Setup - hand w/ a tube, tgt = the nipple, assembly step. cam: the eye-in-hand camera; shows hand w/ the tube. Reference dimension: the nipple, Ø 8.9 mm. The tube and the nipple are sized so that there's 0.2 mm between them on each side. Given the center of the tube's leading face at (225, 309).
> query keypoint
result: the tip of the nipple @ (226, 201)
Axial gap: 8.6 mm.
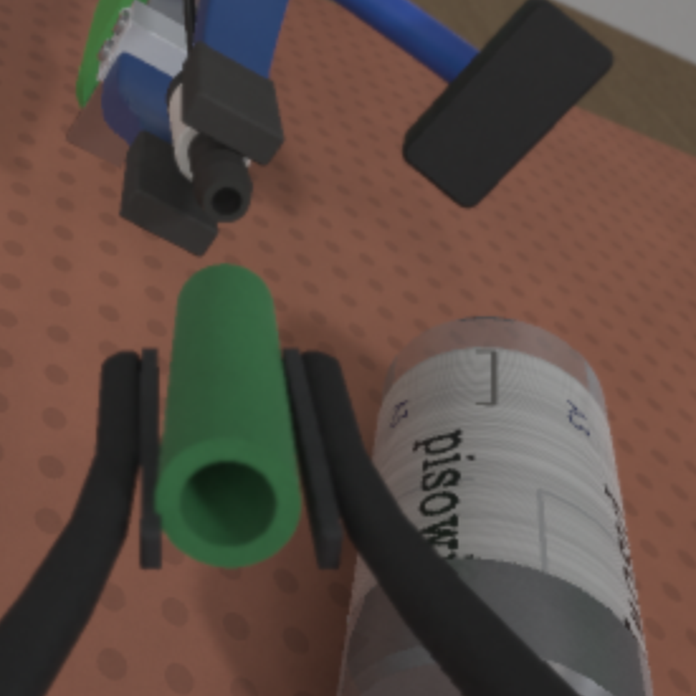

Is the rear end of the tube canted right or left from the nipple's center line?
Left
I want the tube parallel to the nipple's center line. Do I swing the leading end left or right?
Left
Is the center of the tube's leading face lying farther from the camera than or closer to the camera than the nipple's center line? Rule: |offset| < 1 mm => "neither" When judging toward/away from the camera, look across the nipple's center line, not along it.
Farther
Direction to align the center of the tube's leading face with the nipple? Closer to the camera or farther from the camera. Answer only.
Closer
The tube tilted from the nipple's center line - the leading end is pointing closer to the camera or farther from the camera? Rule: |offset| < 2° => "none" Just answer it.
Farther
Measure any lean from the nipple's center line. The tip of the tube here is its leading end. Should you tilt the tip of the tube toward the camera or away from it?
toward
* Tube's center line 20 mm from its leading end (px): (225, 369)
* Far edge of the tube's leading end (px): (234, 353)
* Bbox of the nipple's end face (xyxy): [203, 179, 250, 223]
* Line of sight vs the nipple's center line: 23°
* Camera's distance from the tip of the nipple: 15.0 cm
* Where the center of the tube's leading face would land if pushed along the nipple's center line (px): (219, 281)
